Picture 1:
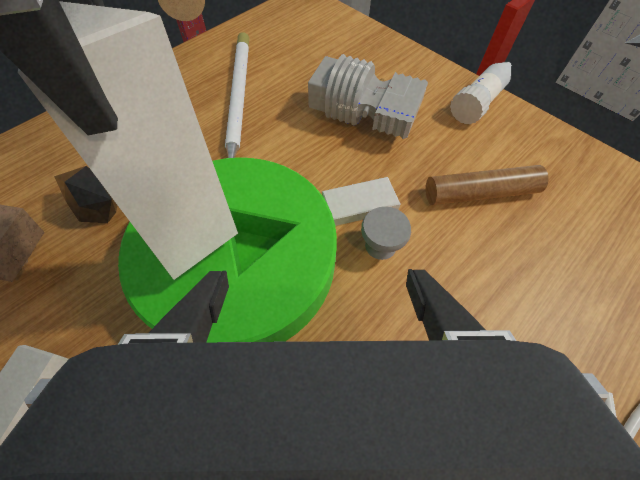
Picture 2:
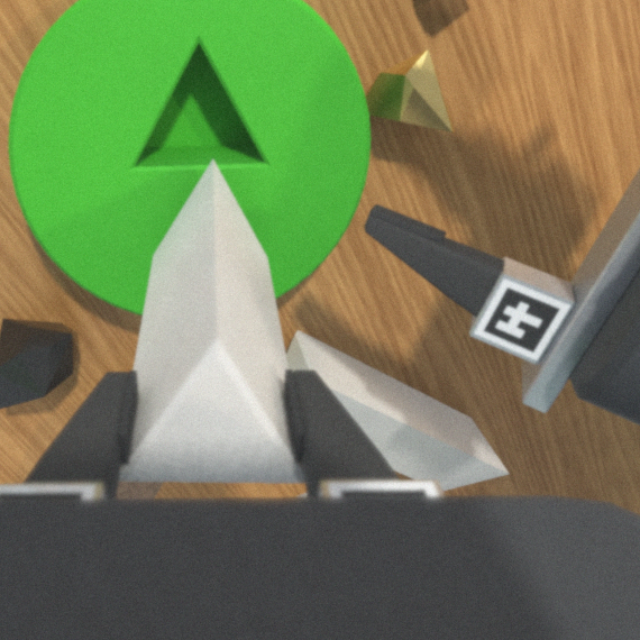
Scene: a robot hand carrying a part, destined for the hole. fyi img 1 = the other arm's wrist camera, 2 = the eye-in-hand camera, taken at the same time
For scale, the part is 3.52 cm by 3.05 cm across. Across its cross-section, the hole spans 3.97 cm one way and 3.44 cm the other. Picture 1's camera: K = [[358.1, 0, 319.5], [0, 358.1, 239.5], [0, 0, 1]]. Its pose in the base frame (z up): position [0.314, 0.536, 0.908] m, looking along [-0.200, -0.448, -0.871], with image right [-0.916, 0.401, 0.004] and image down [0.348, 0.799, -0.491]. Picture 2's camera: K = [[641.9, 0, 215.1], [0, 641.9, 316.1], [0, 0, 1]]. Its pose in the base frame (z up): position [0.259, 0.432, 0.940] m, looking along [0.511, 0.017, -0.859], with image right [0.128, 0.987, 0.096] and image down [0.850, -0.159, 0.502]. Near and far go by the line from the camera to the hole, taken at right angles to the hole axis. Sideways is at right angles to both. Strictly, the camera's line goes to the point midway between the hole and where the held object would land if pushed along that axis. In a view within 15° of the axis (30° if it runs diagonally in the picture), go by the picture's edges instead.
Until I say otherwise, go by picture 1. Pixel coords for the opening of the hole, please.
[253, 234]
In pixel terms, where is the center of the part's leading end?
[195, 244]
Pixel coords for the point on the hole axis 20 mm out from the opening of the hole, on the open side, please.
[246, 212]
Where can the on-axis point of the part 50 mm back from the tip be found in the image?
[153, 166]
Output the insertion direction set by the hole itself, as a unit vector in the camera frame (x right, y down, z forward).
[0.00, 0.49, 0.87]
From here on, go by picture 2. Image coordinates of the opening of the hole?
[200, 127]
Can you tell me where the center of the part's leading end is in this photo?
[211, 223]
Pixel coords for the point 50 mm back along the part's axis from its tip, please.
[212, 304]
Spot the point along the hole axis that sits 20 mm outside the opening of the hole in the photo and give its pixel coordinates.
[205, 146]
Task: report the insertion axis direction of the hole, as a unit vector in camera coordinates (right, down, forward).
[-0.10, -0.50, 0.86]
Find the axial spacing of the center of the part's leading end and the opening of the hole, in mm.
7.8 mm
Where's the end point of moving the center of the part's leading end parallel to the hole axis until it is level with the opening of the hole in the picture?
[209, 214]
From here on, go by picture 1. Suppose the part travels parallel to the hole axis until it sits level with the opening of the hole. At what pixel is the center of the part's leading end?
[200, 251]
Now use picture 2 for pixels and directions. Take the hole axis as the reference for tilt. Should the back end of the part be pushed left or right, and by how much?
Right, 5°
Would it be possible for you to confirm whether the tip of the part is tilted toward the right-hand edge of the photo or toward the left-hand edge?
It is tilted toward the right-hand edge.
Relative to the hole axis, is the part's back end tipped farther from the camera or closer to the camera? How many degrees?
Closer, 1°
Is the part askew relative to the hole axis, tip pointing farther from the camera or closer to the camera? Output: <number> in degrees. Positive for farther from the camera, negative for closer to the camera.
1
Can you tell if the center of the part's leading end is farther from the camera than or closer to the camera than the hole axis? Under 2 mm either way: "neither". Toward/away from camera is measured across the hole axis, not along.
Farther
